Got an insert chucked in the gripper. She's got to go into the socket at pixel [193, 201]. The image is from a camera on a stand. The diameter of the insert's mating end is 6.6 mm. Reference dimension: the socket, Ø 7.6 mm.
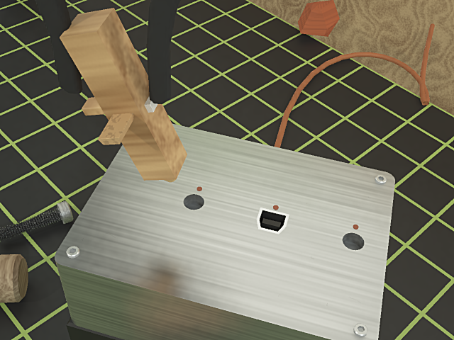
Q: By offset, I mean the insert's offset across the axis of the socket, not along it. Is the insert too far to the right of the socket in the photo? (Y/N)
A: N
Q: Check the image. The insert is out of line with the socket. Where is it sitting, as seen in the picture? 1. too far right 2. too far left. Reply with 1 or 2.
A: 2
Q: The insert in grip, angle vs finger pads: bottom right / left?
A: Right
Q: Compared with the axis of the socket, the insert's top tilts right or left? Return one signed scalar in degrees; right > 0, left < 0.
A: -21
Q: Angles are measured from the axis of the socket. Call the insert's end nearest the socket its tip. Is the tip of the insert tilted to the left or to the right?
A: The tip is tilted to the right.
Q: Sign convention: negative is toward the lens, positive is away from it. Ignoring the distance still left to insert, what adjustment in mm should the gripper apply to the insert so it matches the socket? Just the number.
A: 11.2
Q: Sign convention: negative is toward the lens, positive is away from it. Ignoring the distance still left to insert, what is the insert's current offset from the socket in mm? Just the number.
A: -11.2
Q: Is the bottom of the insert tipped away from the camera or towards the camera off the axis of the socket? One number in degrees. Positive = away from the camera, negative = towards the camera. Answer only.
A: -4
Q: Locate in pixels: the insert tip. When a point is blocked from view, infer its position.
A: (172, 178)
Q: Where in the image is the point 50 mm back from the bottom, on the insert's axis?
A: (100, 47)
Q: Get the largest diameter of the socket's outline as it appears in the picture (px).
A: 21 px
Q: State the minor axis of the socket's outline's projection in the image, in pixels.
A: 16 px
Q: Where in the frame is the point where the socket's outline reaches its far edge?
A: (193, 194)
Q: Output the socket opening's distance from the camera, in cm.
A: 20.9 cm
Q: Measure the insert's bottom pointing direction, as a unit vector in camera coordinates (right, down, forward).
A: [0.31, 0.70, 0.65]
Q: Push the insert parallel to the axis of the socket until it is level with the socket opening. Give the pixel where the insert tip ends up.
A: (173, 226)
